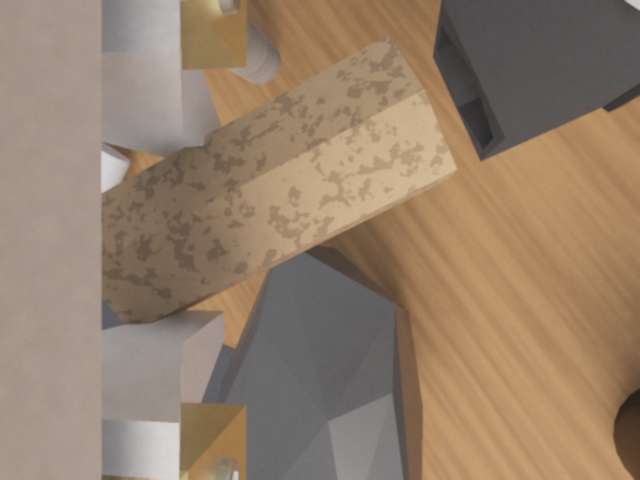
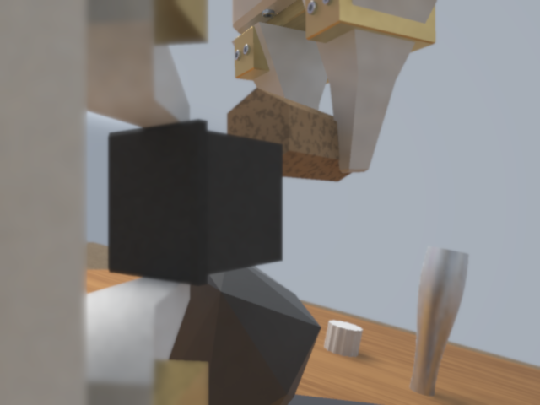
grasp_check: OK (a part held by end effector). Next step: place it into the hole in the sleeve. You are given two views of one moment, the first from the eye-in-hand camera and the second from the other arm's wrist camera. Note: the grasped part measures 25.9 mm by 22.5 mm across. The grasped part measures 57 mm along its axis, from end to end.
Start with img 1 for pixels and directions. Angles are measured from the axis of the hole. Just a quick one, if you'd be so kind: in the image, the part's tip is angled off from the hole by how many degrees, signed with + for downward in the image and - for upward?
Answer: -2.4°
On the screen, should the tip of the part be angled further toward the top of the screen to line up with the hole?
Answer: No
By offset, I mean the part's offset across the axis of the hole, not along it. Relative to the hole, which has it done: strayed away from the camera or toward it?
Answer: toward
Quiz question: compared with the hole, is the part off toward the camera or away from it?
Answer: Toward it
